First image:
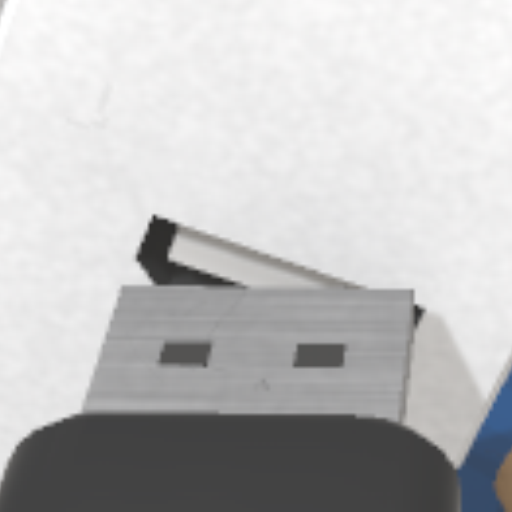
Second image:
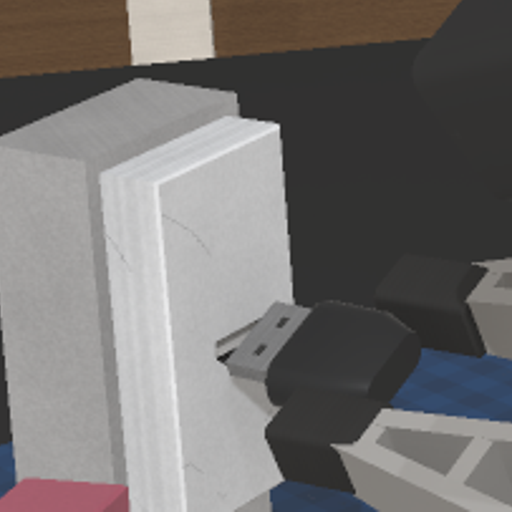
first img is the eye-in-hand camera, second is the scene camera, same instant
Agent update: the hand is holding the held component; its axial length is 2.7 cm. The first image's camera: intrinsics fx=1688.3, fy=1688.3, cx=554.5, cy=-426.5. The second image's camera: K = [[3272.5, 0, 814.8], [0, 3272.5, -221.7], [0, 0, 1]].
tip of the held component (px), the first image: [271, 318]
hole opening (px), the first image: [274, 297]
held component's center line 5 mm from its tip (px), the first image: [252, 404]
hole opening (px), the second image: [245, 340]
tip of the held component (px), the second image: [253, 341]
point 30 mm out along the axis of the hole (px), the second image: [401, 371]
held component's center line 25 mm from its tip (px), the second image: [385, 371]
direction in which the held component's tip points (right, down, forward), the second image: [-0.88, -0.10, 0.46]
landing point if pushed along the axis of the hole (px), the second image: [246, 340]
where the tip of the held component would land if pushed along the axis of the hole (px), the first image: [276, 297]
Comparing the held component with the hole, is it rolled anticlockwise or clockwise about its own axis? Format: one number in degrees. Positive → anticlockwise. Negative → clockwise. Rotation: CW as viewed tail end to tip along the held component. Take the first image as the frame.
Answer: 22
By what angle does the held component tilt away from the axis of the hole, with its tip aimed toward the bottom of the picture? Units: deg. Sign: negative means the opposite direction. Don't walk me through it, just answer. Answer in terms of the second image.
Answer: -1
